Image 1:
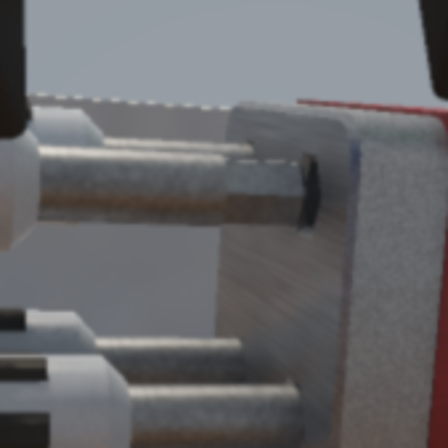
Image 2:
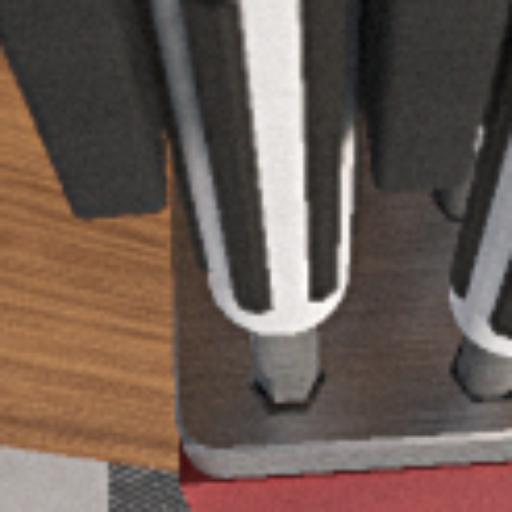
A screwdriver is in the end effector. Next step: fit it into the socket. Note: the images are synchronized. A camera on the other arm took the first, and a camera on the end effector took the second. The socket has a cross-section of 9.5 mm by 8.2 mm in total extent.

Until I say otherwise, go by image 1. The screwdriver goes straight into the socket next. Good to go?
Yes. It's lined up and straight, so slide it straight in.
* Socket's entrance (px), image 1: x=306, y=195
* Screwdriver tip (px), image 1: x=297, y=194
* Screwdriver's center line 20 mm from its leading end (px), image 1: x=137, y=187
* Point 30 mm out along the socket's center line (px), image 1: x=63, y=185
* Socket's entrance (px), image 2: x=286, y=380
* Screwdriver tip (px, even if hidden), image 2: x=287, y=377
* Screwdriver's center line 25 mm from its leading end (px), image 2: x=281, y=305
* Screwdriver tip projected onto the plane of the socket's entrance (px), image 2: x=288, y=380
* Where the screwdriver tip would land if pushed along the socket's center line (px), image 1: x=306, y=194
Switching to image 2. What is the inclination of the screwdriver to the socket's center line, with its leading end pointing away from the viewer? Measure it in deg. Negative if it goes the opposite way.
0
